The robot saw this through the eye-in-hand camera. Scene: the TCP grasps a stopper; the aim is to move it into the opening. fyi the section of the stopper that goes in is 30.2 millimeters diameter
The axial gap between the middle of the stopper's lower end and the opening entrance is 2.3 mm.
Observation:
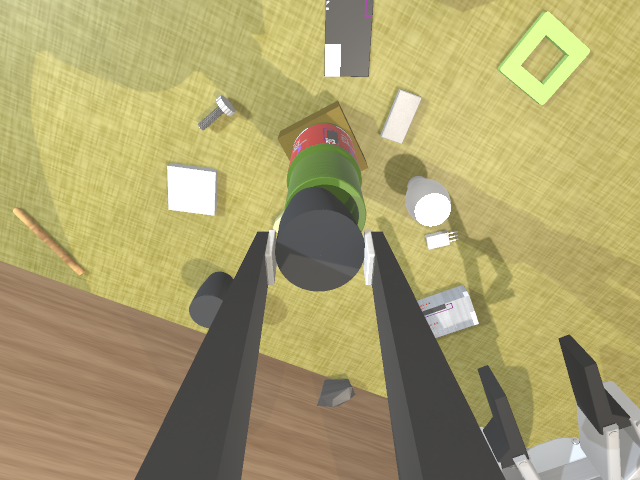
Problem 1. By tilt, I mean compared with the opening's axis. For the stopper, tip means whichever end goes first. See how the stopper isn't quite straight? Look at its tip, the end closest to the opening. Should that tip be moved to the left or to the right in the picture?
Right
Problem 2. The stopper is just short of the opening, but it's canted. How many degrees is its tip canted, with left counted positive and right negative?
+4°
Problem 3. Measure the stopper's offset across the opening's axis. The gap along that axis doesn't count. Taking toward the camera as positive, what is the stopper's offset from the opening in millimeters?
3.0 mm
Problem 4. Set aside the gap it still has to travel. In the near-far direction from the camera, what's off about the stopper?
It's too near the camera.
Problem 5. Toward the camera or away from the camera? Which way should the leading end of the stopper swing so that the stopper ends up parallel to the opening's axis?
toward
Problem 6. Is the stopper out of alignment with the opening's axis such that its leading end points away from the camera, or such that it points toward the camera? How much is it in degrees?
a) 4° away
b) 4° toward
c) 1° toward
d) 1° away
a
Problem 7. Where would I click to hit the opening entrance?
(325, 216)
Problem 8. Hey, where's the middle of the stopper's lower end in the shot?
(314, 212)
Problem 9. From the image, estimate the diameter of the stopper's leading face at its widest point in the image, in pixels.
53 px
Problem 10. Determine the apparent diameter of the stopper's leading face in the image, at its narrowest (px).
50 px
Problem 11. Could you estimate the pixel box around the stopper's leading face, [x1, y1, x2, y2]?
[287, 187, 340, 237]
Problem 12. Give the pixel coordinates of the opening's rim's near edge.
(325, 184)
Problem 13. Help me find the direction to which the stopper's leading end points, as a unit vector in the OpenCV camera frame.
[-0.07, -0.40, 0.91]
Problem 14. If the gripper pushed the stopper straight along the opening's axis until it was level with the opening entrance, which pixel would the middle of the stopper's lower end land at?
(314, 210)
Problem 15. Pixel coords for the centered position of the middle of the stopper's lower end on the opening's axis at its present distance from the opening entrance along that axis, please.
(325, 218)
